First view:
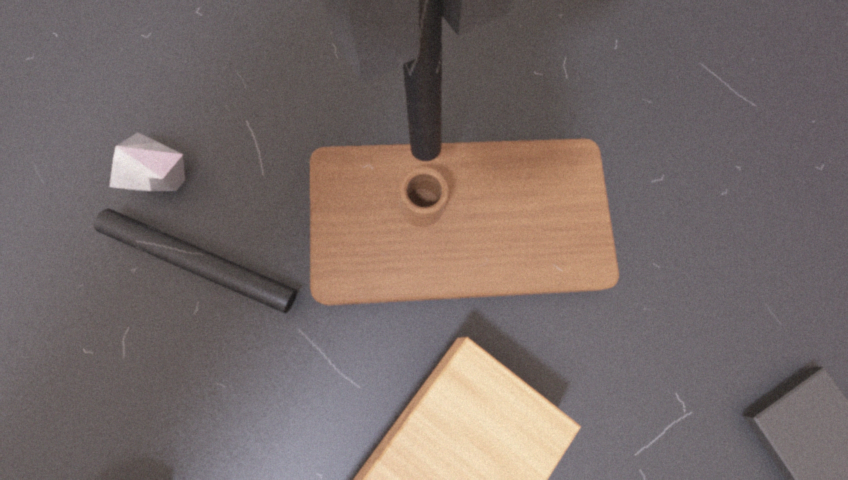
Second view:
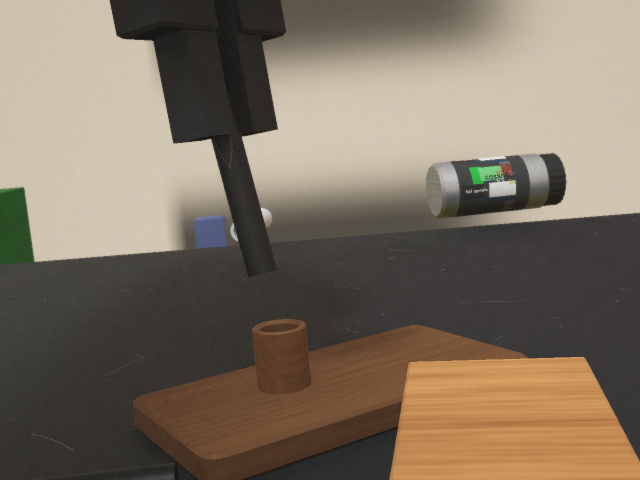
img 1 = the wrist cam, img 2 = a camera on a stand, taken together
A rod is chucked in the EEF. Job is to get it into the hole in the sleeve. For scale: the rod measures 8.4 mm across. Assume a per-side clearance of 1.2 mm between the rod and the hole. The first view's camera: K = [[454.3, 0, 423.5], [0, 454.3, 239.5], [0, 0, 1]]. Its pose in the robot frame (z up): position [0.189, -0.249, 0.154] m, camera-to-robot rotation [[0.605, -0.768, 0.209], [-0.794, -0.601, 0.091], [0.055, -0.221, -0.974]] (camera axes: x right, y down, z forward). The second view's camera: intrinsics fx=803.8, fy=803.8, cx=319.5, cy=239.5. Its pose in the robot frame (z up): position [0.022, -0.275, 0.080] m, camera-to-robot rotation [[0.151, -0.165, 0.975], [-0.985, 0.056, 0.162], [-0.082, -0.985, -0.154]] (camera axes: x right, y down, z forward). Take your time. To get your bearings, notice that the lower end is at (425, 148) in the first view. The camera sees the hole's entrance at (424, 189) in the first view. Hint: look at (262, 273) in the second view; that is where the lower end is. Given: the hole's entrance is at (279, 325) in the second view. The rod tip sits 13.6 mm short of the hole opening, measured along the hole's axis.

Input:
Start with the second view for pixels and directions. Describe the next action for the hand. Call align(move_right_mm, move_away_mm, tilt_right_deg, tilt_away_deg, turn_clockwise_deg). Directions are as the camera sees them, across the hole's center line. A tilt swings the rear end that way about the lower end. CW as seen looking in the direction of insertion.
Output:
align(3.2, -6.2, 10, -10, 0)
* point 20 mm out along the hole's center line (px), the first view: (428, 163)
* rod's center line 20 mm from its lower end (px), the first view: (423, 96)
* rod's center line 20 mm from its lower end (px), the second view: (243, 203)
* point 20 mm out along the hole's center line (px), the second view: (272, 253)
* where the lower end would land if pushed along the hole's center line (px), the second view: (267, 321)
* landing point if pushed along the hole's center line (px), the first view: (423, 167)

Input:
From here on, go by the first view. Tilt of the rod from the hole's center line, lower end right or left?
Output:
right
